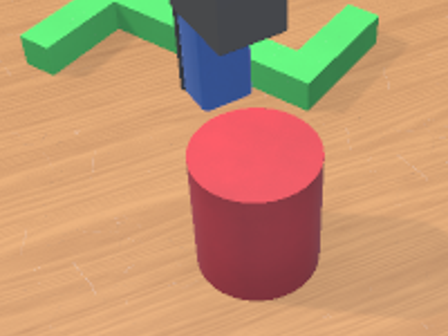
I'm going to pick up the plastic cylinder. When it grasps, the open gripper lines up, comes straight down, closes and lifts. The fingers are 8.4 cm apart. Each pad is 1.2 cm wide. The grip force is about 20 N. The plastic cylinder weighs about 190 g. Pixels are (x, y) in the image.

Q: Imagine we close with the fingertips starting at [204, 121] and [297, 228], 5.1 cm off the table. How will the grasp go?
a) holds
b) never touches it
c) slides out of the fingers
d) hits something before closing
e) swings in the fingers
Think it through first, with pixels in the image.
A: Way in: clear.
The fingers overlap it by 1.8 cm from their tips.
Width at the pads: 6.1 cm
Once gripped, the pads press on it head-on.
Weight: about 190 g
Center of mass: [256, 205], 0.1 cm horizontally from the middle of where it's gripped
The pads can hold that.
Answer: a
